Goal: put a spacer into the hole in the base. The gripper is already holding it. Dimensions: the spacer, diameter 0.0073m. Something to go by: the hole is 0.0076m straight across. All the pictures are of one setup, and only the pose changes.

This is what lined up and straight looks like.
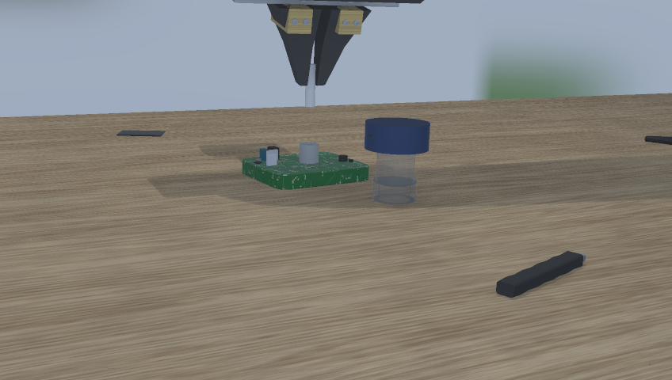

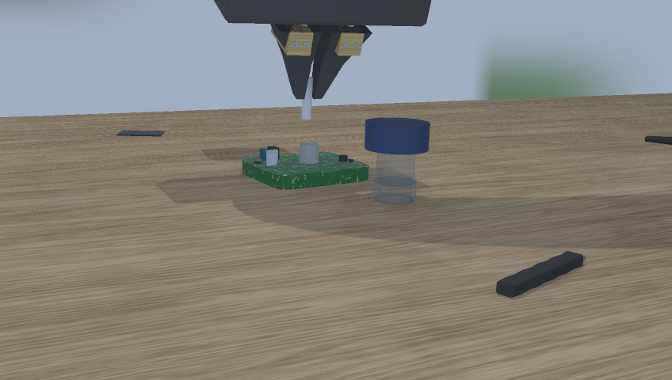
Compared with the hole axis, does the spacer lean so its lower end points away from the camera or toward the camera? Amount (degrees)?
away, 1 deg
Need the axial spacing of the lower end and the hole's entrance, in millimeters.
18.3 mm

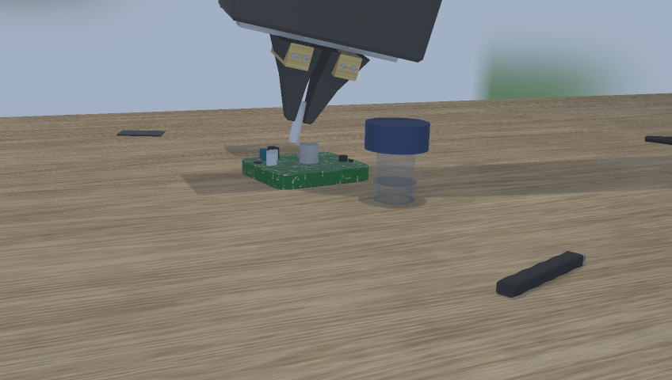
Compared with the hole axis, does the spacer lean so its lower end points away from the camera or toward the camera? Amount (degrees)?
toward, 4 deg
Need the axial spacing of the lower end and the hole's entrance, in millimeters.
1.5 mm

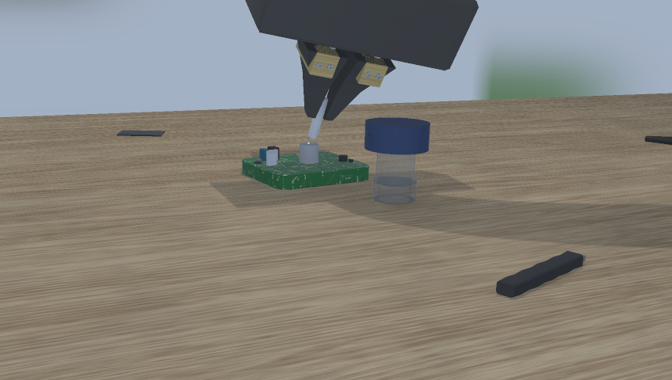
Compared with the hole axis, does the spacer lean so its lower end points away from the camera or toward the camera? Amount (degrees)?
away, 9 deg
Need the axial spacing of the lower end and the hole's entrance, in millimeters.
5.4 mm

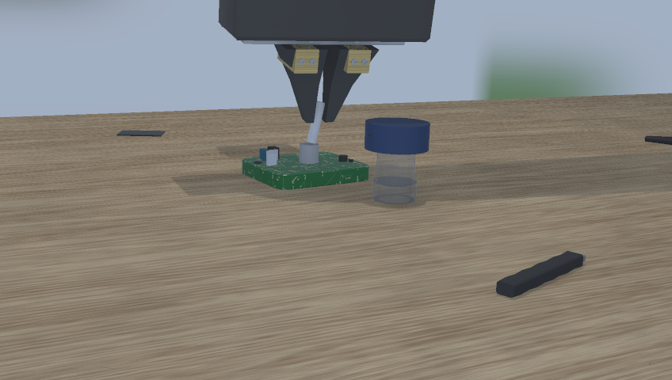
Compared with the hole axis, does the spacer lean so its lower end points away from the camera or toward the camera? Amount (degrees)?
toward, 4 deg
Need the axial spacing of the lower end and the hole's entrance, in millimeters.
0.9 mm

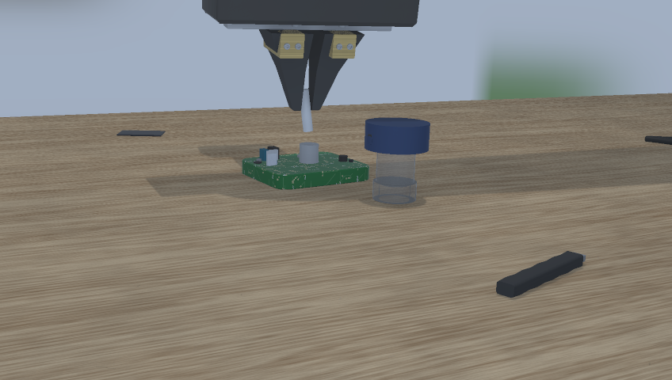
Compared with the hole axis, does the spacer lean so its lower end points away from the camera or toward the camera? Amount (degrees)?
away, 3 deg
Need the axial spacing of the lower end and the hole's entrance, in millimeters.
10.3 mm

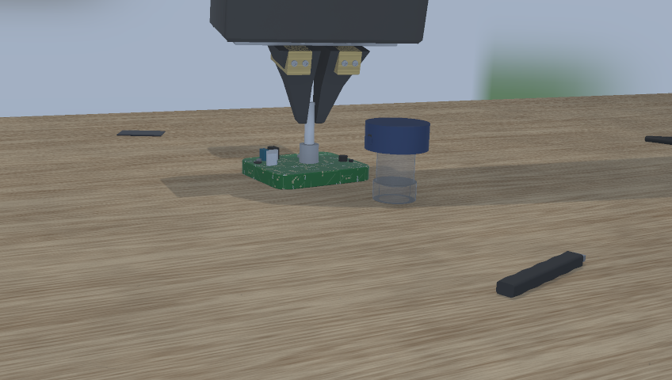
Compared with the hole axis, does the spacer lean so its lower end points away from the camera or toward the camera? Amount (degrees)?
0 deg
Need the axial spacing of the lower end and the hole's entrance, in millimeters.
0.2 mm

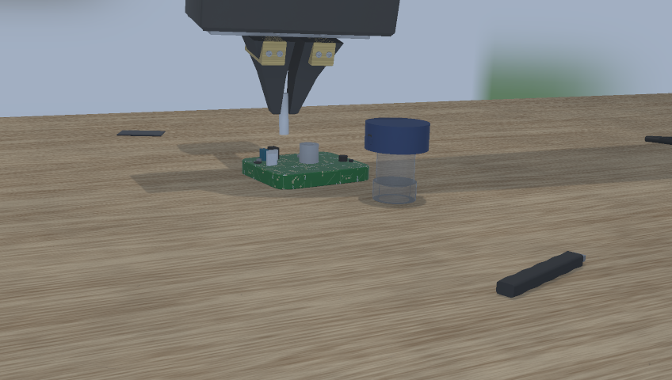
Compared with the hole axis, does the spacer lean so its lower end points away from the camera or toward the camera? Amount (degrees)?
away, 1 deg
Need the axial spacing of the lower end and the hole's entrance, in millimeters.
5.3 mm
